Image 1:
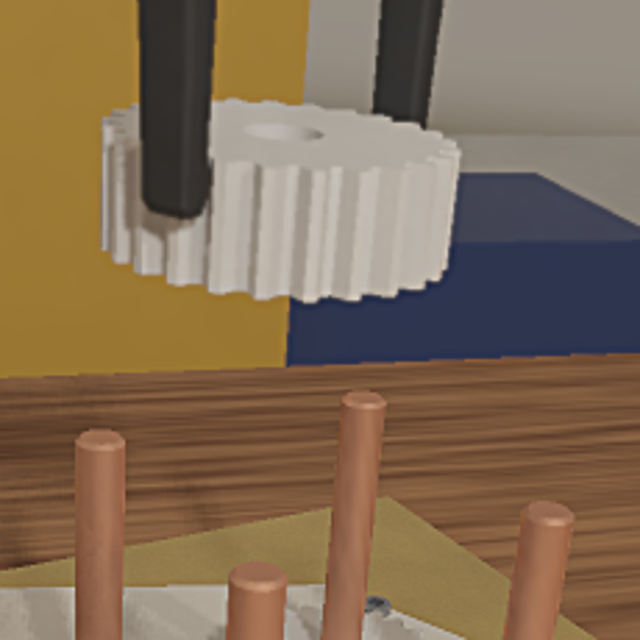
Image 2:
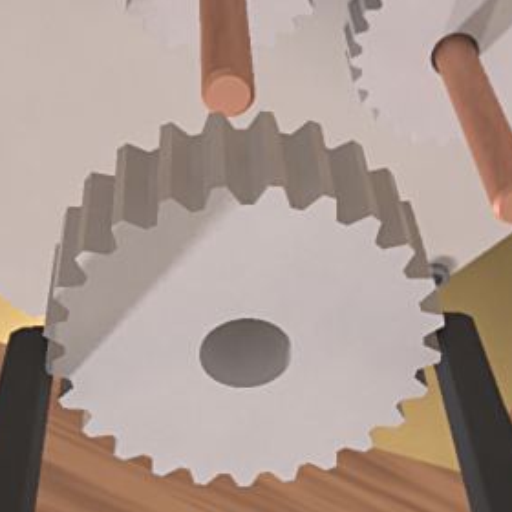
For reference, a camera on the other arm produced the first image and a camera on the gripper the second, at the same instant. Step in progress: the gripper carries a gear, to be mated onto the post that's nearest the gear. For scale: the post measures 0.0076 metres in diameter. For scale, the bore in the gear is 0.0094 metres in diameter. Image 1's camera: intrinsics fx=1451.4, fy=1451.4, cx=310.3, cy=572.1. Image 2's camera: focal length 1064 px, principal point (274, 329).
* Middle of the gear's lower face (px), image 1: (273, 250)
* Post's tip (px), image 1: (258, 571)
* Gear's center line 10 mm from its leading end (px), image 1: (280, 161)
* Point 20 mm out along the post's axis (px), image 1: (268, 426)
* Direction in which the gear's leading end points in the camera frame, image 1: [-0.08, 0.89, 0.45]
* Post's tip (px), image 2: (228, 95)
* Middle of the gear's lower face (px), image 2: (240, 272)
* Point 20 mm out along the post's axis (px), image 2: (233, 173)
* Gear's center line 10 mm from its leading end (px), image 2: (244, 332)
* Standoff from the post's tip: 41.5 mm
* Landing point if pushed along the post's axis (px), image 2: (228, 90)
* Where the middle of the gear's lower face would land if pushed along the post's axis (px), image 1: (253, 569)
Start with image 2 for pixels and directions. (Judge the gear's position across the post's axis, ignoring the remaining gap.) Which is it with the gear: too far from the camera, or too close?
Too close to the camera, 0.8 mm.
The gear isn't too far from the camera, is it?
No, it isn't.
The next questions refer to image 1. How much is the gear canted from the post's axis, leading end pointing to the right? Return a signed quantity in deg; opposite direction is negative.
0
